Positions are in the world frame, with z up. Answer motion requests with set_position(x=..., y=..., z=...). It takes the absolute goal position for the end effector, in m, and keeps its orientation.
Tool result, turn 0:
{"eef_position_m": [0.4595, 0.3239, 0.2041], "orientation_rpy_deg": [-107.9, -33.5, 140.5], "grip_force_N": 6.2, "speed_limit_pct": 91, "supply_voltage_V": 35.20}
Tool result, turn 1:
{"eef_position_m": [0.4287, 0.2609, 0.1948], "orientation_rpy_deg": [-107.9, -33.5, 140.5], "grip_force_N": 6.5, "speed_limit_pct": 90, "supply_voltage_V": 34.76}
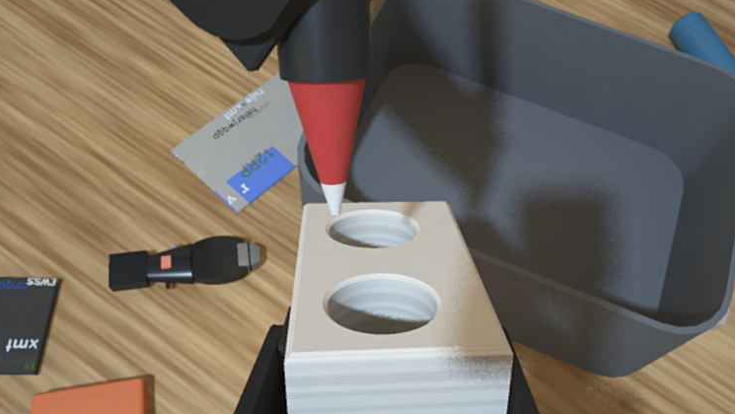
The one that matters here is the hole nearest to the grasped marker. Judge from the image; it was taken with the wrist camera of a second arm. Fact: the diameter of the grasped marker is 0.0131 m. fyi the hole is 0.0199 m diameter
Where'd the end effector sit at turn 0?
[0.4595, 0.3239, 0.2041]
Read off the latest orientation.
[-107.9, -33.5, 140.5]
